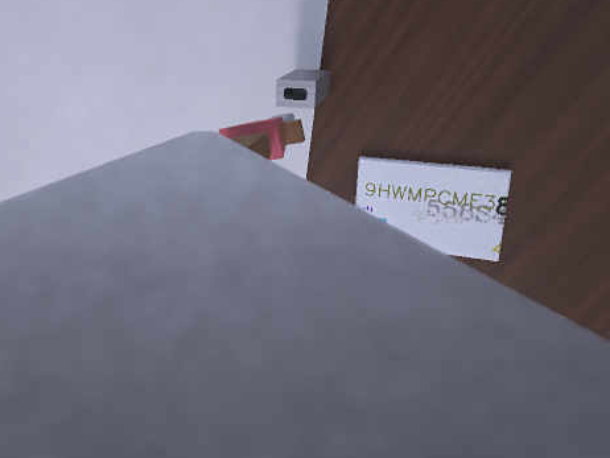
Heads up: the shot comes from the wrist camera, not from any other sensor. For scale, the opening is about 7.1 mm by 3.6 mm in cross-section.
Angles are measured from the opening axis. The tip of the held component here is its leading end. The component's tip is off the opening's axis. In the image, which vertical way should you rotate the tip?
Down

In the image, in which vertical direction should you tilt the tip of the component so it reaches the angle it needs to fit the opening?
Down

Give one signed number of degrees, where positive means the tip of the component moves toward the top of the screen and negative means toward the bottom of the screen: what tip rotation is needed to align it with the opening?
-1.8

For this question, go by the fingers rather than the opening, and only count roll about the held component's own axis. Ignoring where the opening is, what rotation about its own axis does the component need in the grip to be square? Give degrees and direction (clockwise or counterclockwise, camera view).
14.7° clockwise

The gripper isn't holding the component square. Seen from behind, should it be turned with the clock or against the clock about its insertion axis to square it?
It should be turned with the clock.

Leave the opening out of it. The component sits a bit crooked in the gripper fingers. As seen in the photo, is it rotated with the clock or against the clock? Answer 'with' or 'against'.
against

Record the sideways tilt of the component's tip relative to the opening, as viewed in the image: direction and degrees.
Right, 4.2°

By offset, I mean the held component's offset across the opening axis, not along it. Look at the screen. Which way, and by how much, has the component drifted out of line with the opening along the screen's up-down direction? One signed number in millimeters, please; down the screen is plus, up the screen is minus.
+4.6 mm

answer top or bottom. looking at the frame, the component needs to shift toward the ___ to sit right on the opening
top

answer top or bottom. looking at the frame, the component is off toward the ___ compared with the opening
bottom

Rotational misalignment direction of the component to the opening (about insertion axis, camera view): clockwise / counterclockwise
counterclockwise

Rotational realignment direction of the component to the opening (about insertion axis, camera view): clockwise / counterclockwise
clockwise

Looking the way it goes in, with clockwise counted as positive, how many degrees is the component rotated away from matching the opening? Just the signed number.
-14.8
